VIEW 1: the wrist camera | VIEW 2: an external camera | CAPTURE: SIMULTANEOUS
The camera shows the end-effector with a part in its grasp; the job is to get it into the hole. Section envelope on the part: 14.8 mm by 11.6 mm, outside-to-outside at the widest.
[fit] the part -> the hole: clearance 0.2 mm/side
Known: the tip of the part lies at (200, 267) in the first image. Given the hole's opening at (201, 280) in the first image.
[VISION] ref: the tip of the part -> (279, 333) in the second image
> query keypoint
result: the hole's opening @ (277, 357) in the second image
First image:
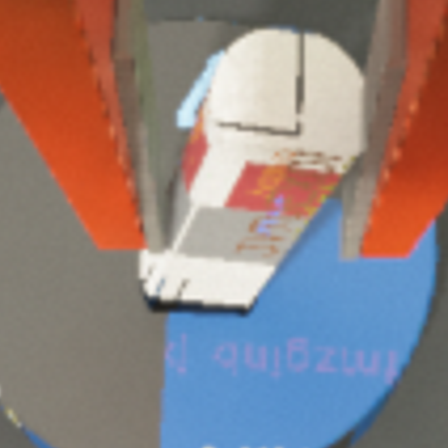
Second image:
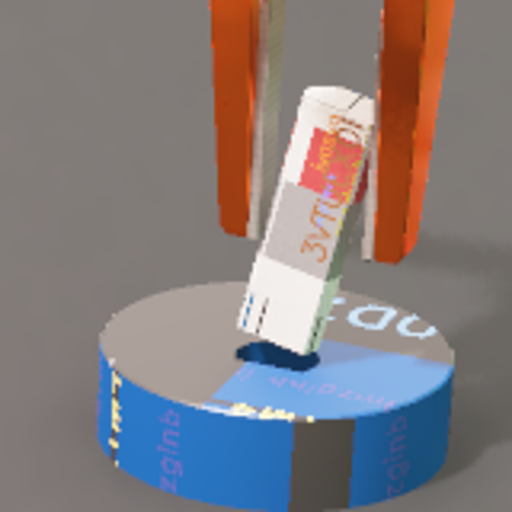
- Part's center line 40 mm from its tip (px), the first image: (281, 123)
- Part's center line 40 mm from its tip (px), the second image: (339, 127)
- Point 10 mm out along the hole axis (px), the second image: (280, 304)
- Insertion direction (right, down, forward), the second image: [-0.08, 0.88, 0.46]
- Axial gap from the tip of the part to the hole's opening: 5 mm
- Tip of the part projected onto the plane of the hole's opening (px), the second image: (277, 357)
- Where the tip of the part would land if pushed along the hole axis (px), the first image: (201, 280)

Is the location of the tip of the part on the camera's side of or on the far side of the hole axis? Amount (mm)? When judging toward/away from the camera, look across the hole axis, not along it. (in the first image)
0 mm

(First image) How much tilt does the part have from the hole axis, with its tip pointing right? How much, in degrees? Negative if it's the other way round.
-12

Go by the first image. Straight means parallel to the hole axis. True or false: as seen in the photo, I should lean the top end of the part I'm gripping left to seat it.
True

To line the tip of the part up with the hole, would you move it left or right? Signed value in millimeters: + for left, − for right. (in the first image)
0

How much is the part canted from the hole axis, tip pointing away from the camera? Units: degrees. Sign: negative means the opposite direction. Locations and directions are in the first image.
1

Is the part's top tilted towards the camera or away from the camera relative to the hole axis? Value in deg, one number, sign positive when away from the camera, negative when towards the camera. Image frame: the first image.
-1

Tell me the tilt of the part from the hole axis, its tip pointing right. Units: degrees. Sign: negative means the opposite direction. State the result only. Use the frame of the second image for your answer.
-12

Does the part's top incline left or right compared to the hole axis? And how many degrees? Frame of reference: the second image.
Right, 12°
